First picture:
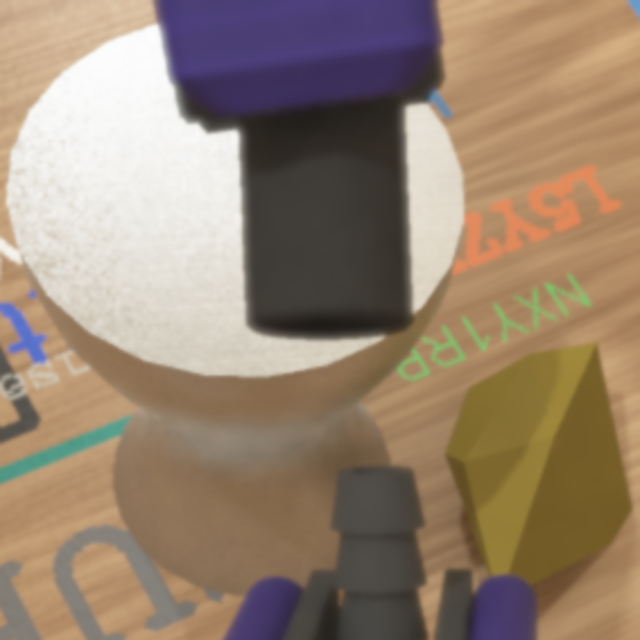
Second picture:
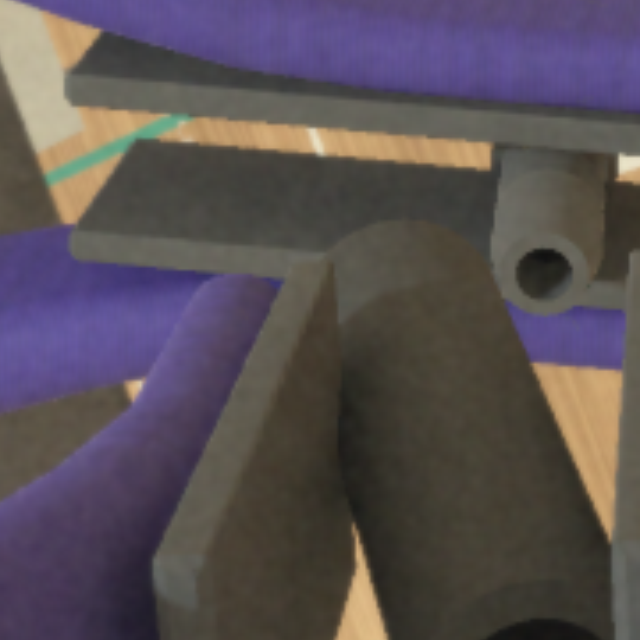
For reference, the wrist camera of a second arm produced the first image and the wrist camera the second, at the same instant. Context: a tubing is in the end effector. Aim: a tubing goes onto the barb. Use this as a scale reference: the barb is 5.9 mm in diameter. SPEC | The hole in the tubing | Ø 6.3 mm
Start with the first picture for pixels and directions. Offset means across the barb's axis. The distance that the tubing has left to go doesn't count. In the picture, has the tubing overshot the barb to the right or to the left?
It has overshot to the left.
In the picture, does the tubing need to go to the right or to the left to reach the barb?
It needs to go to the right.
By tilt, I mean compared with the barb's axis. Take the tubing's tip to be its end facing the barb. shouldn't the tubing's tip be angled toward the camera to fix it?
no
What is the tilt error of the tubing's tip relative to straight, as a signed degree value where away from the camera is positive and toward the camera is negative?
-13°
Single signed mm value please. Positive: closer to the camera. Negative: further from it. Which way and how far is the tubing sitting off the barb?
6.5
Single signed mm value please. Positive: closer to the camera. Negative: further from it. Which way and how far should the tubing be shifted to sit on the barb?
-6.5
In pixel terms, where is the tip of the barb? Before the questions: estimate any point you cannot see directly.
(375, 470)
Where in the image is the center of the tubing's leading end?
(330, 327)
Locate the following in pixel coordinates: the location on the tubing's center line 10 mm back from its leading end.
(323, 152)
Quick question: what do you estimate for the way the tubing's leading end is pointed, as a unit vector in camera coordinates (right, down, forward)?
[0.03, 1.00, 0.03]
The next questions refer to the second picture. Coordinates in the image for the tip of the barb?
(544, 274)
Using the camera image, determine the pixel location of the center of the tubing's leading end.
(399, 309)
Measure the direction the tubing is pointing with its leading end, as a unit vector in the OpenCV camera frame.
[-0.22, -0.43, 0.87]
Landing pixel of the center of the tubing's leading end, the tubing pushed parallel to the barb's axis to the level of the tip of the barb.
(414, 235)
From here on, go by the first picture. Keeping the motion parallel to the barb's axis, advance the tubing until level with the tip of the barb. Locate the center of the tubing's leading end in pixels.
(337, 487)
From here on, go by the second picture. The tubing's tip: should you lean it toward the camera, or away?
toward
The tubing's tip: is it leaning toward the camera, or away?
away
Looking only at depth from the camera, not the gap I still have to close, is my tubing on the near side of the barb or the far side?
It's on the near side.
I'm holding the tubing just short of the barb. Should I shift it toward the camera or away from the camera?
I should shift it away from the camera.
